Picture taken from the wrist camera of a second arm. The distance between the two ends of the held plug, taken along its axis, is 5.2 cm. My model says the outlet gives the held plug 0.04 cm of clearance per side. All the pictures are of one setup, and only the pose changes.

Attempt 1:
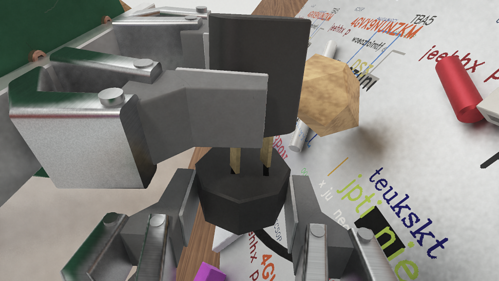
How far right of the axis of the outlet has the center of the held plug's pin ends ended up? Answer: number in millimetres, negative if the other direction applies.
0.0
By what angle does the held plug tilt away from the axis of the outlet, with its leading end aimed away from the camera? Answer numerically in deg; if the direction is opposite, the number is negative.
-7
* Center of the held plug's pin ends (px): (250, 166)
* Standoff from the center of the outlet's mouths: 3.6 mm

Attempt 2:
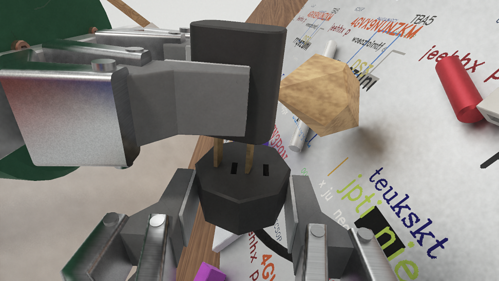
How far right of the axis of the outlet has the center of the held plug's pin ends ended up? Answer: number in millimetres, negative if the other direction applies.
-6.7
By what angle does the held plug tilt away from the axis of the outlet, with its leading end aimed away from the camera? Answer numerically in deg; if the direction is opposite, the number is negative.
-6
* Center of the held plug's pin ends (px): (233, 166)
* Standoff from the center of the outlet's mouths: 0.5 mm

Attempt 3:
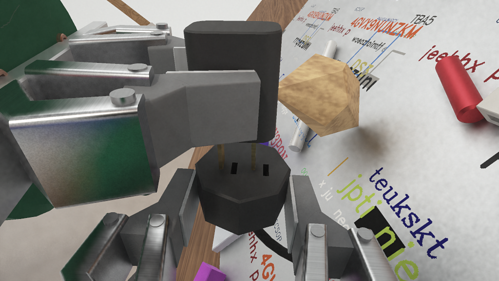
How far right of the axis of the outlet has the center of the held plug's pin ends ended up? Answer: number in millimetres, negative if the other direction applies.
-5.0
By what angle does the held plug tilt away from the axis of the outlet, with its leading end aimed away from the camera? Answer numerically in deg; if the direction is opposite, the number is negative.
-2
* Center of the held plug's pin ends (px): (237, 165)
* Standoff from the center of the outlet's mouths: 0.5 mm

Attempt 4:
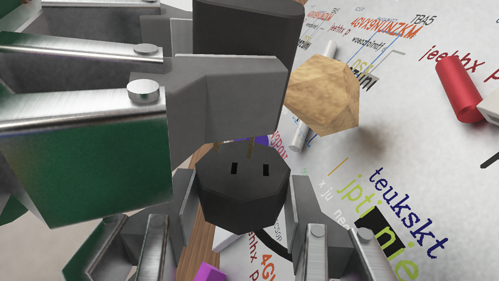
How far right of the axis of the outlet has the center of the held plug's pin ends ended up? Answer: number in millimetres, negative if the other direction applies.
-6.7
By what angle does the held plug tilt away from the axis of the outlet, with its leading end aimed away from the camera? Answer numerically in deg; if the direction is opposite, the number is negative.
5
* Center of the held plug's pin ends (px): (233, 150)
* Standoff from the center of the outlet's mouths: 8.5 mm

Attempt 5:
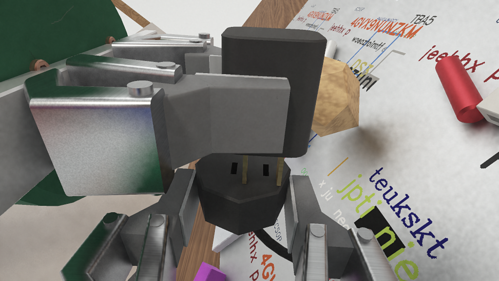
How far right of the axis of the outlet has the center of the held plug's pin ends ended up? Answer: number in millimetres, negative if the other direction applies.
4.7
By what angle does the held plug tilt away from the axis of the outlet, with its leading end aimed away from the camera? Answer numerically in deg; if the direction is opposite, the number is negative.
-4
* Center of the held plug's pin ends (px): (261, 180)
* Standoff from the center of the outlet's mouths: 0.4 mm

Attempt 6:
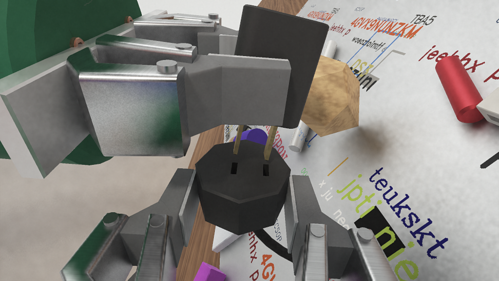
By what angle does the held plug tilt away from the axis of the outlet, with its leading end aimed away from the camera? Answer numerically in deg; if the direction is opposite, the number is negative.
-11
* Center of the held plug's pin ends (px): (250, 154)
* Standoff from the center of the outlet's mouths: 3.8 mm

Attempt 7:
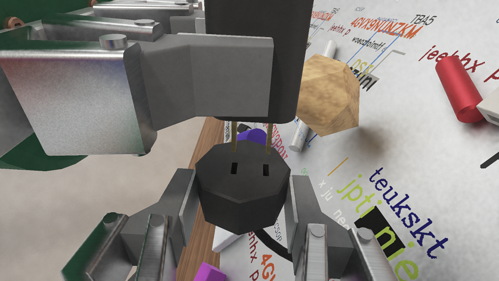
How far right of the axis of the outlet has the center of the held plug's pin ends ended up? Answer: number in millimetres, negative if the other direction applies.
0.0
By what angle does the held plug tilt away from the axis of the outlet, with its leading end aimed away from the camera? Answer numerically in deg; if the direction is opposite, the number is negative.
0
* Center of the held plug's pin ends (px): (251, 148)
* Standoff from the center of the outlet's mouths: 10.1 mm

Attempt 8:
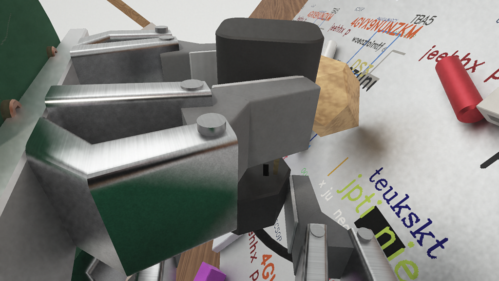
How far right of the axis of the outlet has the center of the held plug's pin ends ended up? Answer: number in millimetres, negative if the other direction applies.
3.5
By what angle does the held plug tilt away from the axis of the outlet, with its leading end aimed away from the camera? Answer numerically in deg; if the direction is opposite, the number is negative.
3
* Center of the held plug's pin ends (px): (259, 168)
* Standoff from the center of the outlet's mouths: 1.8 mm
